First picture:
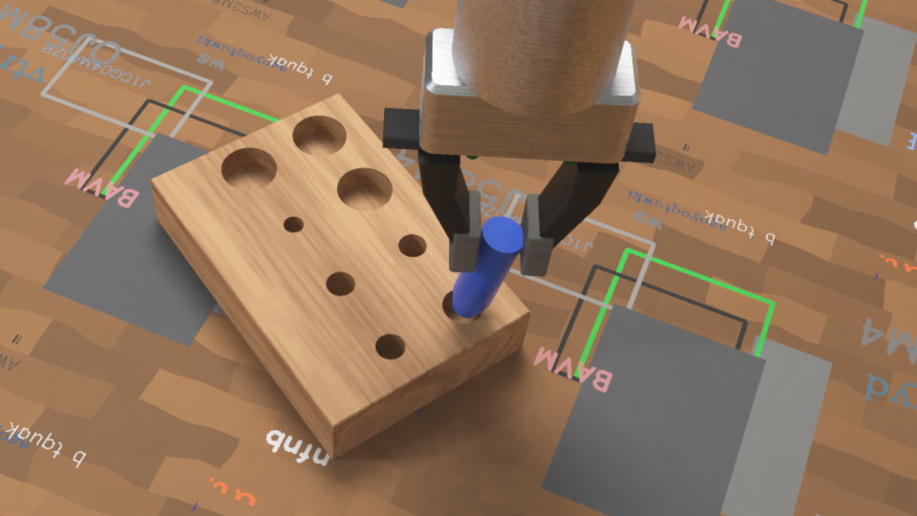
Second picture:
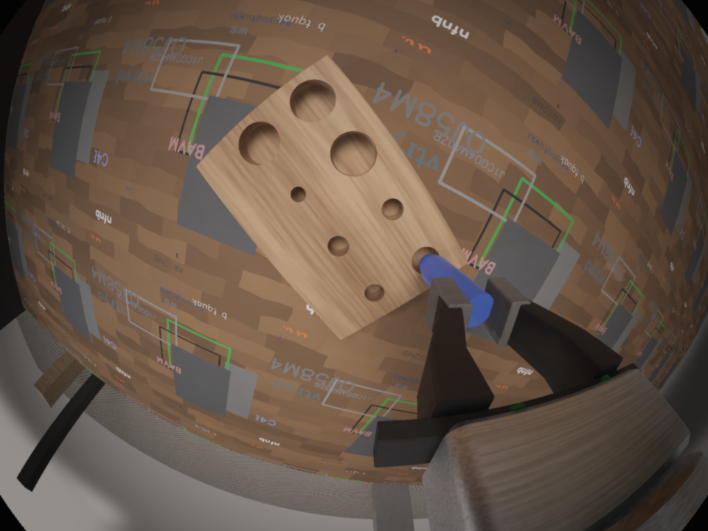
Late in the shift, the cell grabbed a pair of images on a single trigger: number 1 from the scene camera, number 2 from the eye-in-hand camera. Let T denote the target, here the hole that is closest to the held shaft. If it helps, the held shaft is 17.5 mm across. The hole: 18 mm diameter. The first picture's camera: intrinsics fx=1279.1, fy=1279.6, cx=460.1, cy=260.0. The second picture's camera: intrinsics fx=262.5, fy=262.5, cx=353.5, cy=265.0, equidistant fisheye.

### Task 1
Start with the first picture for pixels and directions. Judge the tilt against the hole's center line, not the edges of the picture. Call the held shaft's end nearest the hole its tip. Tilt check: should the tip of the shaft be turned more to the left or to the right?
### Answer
right

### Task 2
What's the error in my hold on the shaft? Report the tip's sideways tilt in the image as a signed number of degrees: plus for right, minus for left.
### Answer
-11°

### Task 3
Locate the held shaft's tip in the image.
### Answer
(465, 306)

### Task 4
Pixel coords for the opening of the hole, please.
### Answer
(463, 305)

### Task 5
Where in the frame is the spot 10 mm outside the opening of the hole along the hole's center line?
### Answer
(465, 292)

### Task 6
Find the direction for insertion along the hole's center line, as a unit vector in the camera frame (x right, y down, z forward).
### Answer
[-0.09, 0.58, 0.81]

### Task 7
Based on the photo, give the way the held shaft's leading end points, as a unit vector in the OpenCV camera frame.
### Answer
[-0.27, 0.55, 0.79]

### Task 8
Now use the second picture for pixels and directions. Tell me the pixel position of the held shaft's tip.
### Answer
(427, 263)

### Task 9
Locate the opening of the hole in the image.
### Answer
(425, 260)

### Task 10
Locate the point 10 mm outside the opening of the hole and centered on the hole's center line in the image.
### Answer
(430, 267)

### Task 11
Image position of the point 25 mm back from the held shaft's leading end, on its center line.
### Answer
(447, 281)

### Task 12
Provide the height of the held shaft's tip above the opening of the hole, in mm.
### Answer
1.3 mm

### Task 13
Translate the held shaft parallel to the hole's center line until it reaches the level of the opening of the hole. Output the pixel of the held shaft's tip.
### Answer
(427, 262)

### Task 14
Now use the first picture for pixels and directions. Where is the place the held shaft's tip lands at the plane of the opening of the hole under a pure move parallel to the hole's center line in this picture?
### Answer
(465, 307)

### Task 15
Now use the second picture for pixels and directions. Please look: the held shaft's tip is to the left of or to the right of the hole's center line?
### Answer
right

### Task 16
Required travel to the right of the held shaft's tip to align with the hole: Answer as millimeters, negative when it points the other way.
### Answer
-1.0
